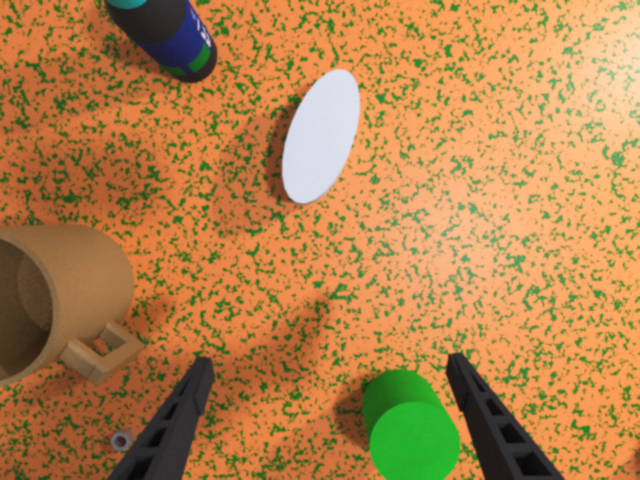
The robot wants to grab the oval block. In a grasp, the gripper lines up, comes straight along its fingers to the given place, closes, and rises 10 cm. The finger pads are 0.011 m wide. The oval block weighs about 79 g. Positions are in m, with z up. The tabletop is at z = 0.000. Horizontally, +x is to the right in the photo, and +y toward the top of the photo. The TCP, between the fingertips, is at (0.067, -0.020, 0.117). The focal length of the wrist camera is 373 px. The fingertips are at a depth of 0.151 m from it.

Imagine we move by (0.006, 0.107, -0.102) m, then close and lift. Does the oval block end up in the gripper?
Yes.
